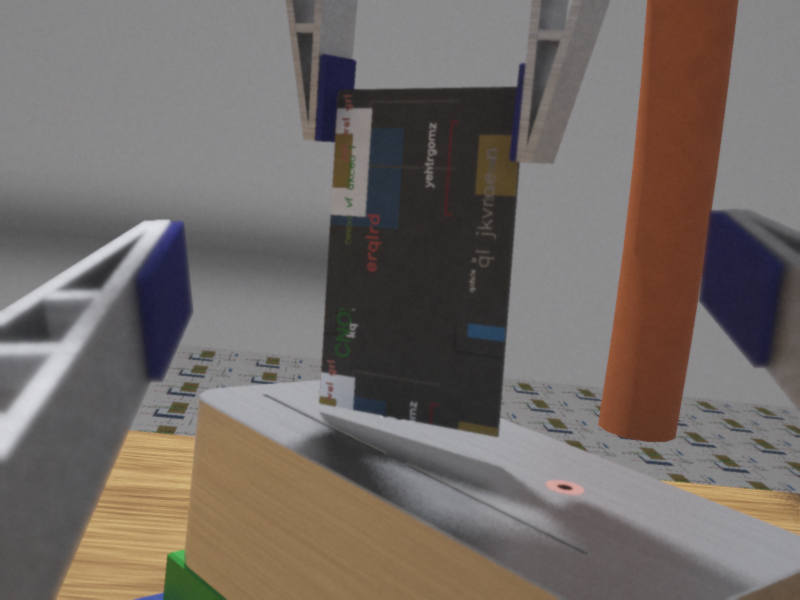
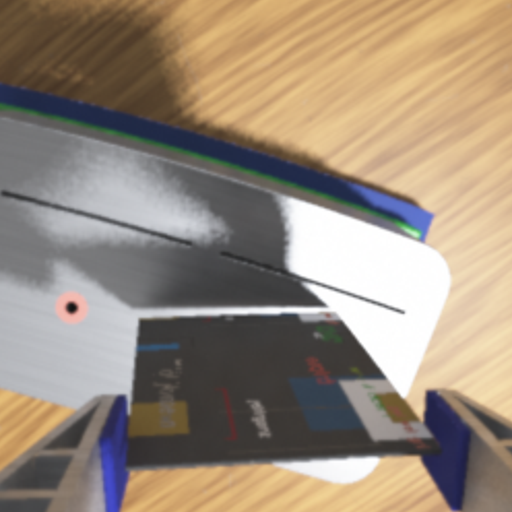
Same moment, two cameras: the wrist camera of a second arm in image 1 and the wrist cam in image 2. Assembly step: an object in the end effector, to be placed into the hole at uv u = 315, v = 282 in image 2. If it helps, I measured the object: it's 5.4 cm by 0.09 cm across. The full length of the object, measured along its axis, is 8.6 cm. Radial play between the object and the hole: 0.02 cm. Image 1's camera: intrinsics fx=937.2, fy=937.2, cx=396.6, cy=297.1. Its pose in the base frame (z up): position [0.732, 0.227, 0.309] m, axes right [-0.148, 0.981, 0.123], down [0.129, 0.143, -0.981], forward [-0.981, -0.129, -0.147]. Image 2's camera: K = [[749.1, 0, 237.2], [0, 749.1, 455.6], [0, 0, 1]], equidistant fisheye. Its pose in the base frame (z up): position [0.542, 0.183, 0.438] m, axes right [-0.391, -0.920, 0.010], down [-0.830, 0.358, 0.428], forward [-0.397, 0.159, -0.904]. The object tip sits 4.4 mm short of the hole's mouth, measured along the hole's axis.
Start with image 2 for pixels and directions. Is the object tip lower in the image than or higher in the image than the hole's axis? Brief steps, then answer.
Leading end at [238, 314], hole at [315, 282]
Gap along the axis ≈ 4.4 mm
Pushed straight in, it lands at [238, 310]
Its miss has a component of 28.6 px down in the image
Scale that way ≈ 3.52 px/mm
Offset = 28.6 / 3.52 = 8.1 mm
=> lower
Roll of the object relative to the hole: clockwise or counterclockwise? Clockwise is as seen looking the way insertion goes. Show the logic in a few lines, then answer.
Across its leading end, its midline runs from [143, 319] to [331, 312]
Matched to the hole, that would run from [147, 290] to [326, 340]
So it's rolled about 18° counterclockwise
=> counterclockwise
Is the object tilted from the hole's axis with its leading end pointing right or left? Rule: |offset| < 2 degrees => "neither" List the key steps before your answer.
Leading end at [238, 314]
50 mm back along its center line: [262, 381]
If it were straight, that would be at [241, 375]
The difference has a component of 20.4 px right
At about 4.81 px/mm, that's 20.4 / 4.81 = 4.2 mm
Its tail end leans asin(4.2 / 50) = 5° that way, so its leading end points left
=> left
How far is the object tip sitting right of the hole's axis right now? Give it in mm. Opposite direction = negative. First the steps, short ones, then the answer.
Leading end at [238, 314], hole at [315, 282]
Gap along the axis ≈ 4.4 mm
Pushed straight in, it lands at [238, 310]
Its miss has a component of 76.2 px left
Scale that way ≈ 3.64 px/mm
Offset = 76.2 / 3.64 = 20.9 mm
=> -20.9
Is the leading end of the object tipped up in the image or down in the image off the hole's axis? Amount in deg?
up, 2 degrees
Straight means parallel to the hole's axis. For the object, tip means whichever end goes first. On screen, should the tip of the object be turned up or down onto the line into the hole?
down
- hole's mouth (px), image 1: [319, 421]
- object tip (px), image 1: [404, 419]
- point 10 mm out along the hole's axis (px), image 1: [323, 385]
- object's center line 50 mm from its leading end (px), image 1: [417, 229]
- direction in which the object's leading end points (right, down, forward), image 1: [-0.07, 0.99, 0.08]
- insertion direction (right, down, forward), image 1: [-0.12, 0.98, 0.15]
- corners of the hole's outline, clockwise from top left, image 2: [224, 251], [403, 310], [401, 314], [223, 256]
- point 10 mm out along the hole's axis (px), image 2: [319, 290]
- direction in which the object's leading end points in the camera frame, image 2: [-0.10, -0.45, 0.89]
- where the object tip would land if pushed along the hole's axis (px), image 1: [401, 435]
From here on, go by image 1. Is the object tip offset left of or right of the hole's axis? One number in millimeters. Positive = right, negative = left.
22.1
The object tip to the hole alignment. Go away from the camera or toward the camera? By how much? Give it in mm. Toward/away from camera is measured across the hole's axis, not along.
away, 4.1 mm
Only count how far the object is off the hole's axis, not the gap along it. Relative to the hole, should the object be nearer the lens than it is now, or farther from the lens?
Farther
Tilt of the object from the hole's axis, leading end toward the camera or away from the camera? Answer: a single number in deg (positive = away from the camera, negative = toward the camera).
-4
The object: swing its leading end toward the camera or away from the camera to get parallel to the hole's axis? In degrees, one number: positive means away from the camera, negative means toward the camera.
4
